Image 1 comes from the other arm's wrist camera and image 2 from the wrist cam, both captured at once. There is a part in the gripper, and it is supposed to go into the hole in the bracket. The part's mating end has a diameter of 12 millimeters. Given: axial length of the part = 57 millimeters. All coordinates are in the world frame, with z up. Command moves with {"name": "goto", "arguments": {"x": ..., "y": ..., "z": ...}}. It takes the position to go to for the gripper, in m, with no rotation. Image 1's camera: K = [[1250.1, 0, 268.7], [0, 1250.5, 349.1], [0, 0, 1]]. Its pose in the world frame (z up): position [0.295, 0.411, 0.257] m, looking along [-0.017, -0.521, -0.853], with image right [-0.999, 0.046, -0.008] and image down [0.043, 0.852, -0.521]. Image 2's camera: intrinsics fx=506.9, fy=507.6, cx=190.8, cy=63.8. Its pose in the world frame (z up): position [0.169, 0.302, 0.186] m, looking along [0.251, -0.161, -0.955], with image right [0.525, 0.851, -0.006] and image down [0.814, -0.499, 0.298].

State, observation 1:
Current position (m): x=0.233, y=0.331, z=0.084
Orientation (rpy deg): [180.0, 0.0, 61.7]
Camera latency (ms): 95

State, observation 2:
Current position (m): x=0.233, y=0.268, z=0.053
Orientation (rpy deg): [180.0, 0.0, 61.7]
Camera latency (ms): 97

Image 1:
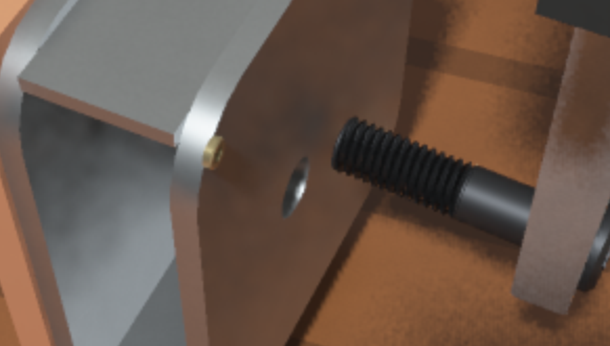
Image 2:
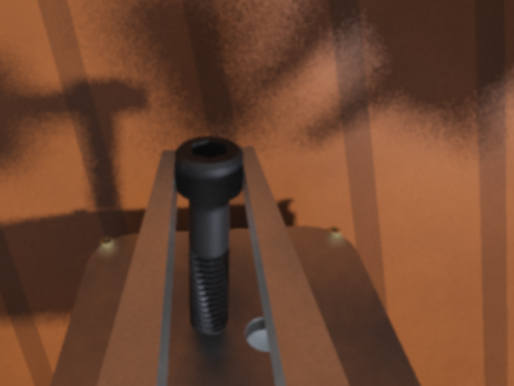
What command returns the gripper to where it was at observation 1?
{"name": "goto", "arguments": {"x": 0.233, "y": 0.331, "z": 0.084}}
